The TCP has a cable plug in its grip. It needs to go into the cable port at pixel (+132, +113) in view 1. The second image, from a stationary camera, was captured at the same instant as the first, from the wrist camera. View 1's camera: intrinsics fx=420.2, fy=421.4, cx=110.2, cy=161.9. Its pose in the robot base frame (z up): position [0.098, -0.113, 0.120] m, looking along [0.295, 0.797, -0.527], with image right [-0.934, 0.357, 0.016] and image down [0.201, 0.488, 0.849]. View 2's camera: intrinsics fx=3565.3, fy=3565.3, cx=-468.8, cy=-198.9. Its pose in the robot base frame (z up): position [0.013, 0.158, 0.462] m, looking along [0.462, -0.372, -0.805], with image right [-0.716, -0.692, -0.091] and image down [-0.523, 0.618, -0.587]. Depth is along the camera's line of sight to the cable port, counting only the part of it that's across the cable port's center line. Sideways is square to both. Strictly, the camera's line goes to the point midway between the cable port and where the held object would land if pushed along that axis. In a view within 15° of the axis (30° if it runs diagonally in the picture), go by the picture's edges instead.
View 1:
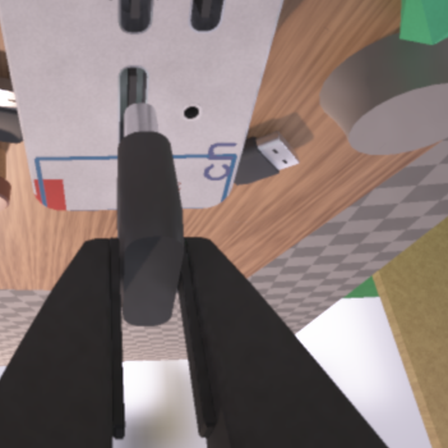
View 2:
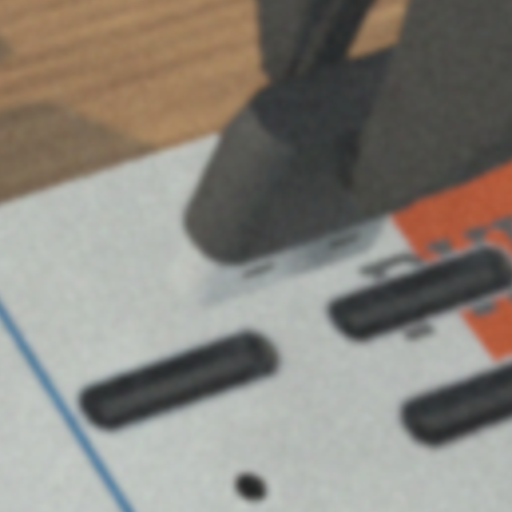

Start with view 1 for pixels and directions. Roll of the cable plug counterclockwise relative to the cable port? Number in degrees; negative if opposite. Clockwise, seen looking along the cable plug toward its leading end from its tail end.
0

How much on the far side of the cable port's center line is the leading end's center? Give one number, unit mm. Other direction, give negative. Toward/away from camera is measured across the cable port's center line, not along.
-6.0

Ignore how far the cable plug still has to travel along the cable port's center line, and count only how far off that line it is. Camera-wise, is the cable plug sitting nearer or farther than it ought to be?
nearer

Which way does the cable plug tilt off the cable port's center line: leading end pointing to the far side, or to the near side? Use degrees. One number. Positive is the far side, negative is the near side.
0

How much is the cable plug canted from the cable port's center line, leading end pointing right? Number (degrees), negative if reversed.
0
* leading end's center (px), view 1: [138, 154]
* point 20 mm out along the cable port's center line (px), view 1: [136, 162]
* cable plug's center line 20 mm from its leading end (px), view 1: [144, 223]
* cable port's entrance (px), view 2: [179, 380]
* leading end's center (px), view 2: [273, 259]
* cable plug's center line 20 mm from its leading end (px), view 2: [323, 162]
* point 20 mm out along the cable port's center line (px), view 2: [224, 291]
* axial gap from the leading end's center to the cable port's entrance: 23.9 mm
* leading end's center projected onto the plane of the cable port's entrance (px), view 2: [218, 366]
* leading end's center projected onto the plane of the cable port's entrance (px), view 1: [132, 95]

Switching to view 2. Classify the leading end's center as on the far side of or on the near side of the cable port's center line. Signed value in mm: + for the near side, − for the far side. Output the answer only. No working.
-4.9
